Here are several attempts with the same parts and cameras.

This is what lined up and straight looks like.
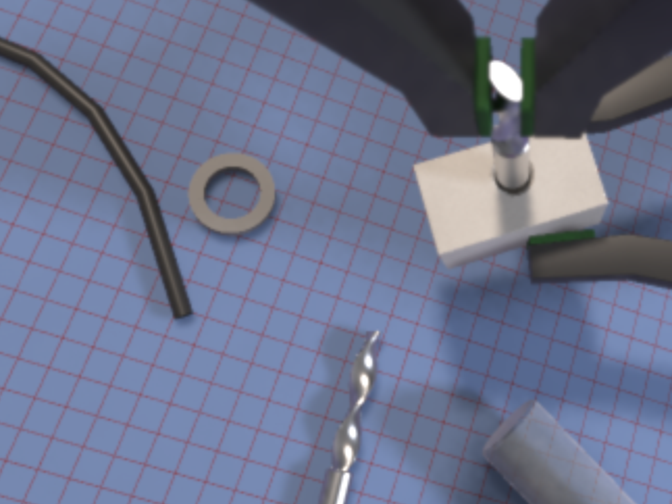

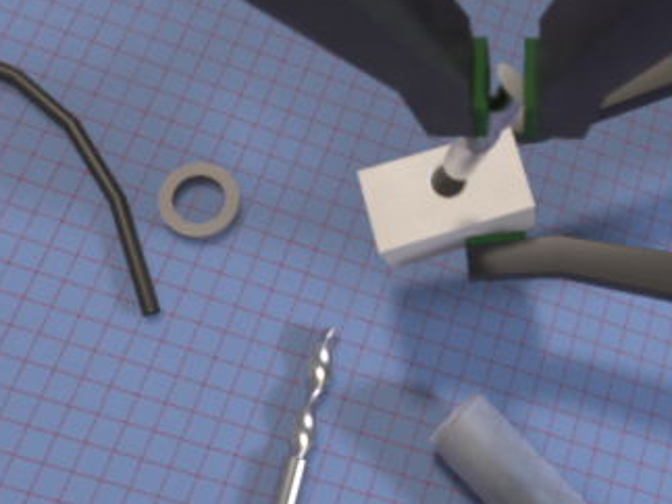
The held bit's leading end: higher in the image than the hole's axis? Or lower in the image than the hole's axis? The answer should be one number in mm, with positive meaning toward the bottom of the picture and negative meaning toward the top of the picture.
2.1
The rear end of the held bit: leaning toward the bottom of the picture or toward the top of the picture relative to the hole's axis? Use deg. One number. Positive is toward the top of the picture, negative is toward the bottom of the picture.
-3
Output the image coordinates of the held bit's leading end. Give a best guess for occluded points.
[459, 164]
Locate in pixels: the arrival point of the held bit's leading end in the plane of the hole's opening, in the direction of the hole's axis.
[466, 187]
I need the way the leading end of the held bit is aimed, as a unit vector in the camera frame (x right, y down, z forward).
[-0.22, 0.21, 0.95]

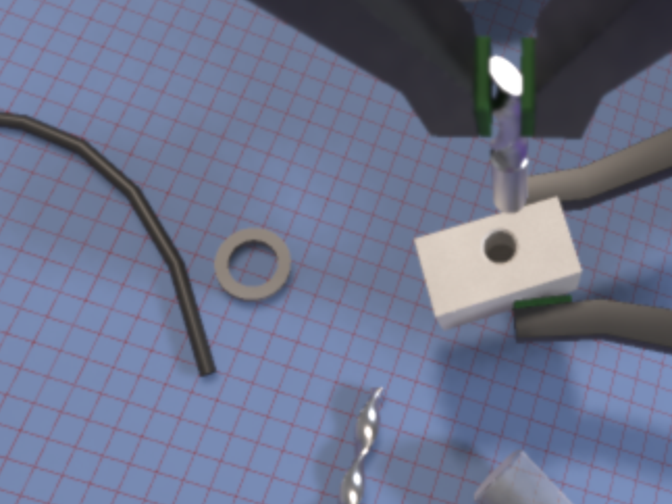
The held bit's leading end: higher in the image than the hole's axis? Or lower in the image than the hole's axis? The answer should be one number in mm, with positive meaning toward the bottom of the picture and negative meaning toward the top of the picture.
-2.1
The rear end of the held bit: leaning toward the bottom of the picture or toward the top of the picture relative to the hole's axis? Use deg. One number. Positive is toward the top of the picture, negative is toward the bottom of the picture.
2
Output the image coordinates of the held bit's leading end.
[510, 198]
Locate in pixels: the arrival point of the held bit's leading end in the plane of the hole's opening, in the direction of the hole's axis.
[512, 239]
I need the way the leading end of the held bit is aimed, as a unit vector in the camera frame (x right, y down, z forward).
[-0.04, 0.35, 0.94]

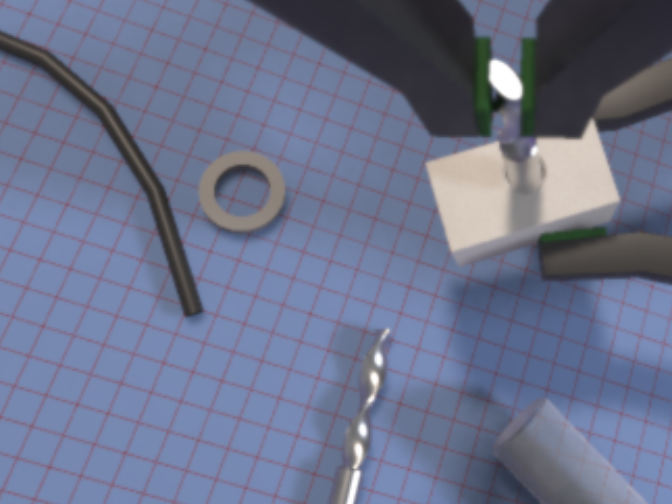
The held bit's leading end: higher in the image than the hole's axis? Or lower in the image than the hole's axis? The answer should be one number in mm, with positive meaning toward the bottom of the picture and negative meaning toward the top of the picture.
2.2
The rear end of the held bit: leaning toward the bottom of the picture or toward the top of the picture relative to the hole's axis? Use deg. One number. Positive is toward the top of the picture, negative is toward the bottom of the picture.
1
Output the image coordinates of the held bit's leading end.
[525, 179]
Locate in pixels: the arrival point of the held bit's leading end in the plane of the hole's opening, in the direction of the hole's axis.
[525, 180]
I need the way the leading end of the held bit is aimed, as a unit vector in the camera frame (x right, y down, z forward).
[0.02, 0.27, 0.96]

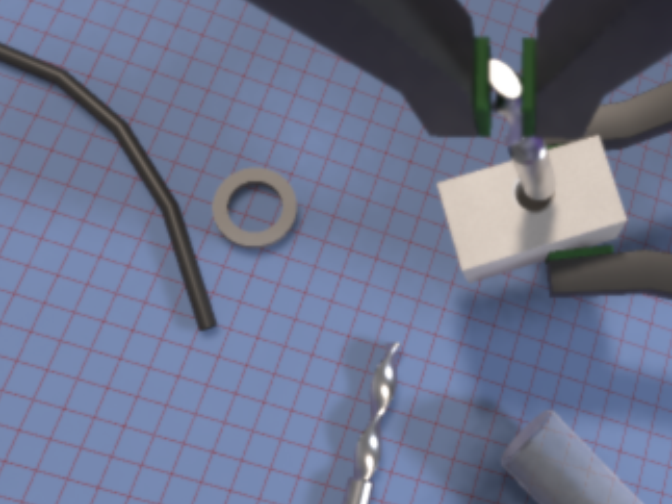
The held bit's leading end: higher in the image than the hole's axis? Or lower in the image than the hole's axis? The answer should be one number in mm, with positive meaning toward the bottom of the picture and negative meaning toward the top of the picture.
-0.1
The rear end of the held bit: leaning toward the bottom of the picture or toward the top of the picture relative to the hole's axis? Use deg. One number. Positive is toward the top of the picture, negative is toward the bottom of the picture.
3
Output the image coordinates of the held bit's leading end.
[540, 184]
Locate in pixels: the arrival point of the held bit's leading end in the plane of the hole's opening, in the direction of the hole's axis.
[539, 192]
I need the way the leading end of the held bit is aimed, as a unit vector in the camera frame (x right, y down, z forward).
[0.07, 0.29, 0.95]

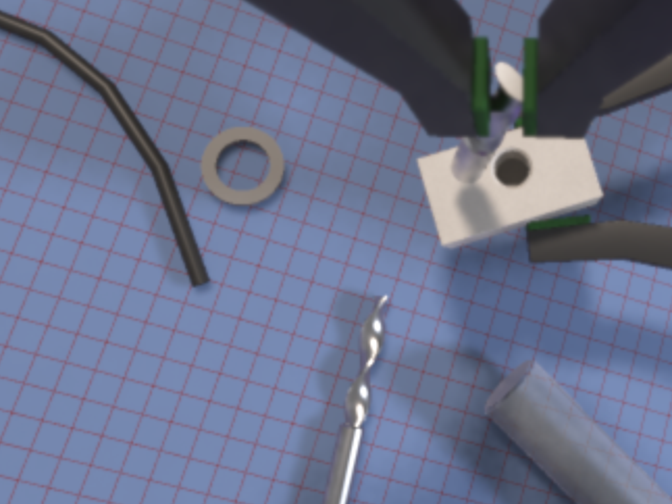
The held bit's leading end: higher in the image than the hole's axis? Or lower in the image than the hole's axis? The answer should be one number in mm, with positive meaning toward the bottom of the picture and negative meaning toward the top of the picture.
1.4
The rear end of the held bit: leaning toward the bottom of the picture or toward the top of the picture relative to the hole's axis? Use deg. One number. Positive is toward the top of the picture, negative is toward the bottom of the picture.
6
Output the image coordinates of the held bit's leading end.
[467, 167]
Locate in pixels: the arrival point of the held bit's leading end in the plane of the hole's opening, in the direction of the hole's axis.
[470, 173]
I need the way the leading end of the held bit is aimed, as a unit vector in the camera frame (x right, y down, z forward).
[-0.20, 0.23, 0.95]

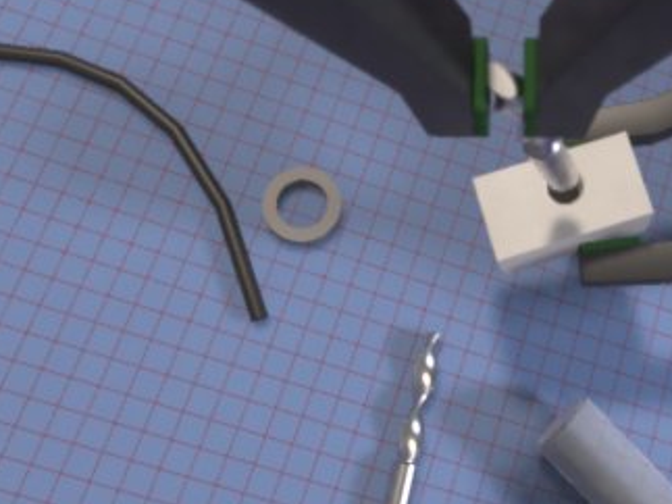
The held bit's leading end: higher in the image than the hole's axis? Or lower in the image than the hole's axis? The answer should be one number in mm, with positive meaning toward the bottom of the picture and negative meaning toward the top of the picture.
1.8
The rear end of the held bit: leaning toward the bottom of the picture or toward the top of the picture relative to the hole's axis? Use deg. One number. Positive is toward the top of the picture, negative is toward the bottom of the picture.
1
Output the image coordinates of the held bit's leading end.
[563, 175]
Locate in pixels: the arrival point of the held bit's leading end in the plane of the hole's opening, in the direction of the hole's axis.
[563, 193]
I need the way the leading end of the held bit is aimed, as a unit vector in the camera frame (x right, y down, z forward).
[0.15, 0.26, 0.95]
